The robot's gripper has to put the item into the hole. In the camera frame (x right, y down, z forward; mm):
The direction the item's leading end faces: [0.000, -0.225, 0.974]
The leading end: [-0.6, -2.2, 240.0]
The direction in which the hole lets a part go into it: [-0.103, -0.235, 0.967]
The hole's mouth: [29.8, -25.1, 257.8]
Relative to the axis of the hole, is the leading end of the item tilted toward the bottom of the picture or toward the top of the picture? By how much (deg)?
Down, 1°

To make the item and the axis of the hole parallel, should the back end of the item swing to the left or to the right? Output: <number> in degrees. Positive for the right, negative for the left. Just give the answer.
+6

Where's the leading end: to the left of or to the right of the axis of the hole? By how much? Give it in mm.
Left, 32.6 mm

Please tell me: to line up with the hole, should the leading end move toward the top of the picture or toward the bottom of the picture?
Up
